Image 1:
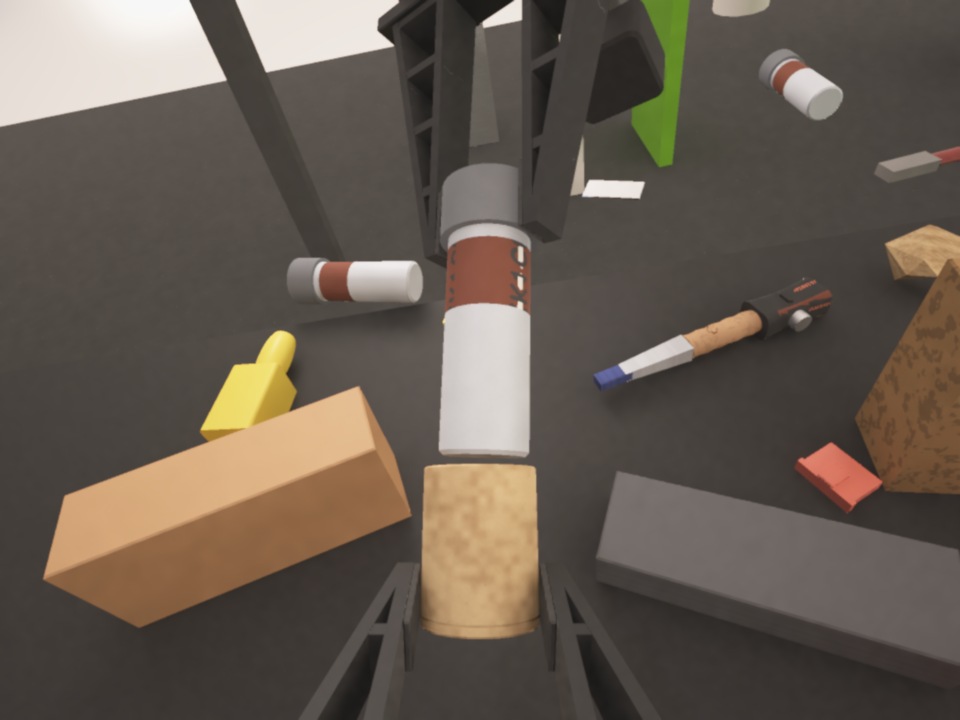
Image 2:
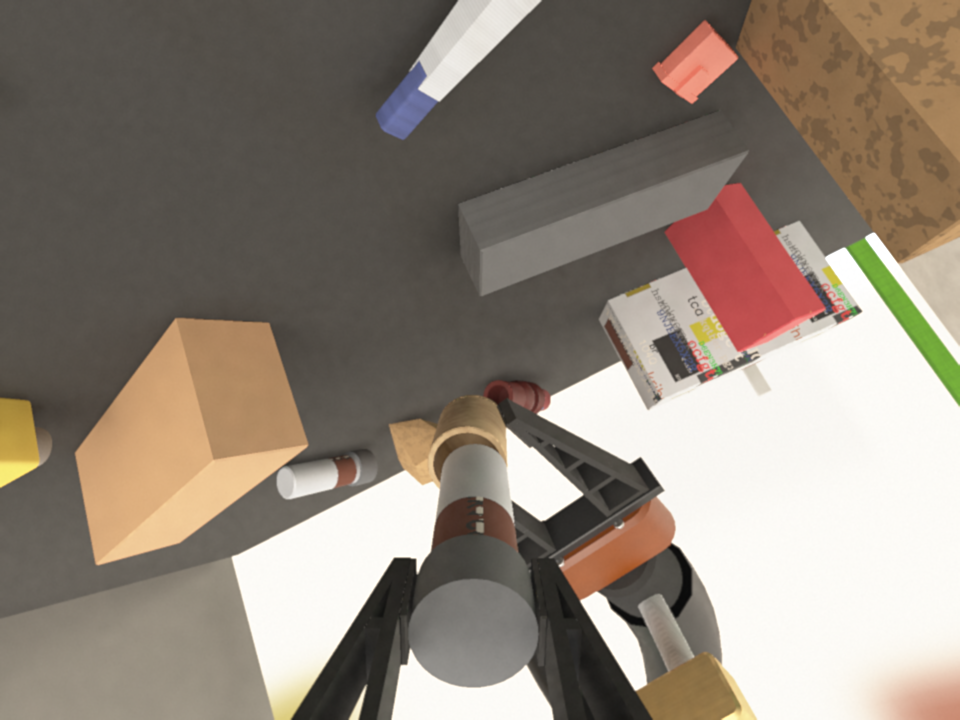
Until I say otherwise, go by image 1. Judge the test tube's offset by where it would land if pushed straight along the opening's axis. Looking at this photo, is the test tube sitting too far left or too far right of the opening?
It's sitting too far right.
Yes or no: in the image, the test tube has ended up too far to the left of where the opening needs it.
No
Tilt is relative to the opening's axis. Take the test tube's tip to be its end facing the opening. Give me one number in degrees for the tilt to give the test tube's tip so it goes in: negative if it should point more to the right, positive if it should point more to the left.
-2°
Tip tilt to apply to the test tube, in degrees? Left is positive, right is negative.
-2°
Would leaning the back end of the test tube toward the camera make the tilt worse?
Yes
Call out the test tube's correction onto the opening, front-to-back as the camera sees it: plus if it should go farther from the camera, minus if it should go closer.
+3 mm
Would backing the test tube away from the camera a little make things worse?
No
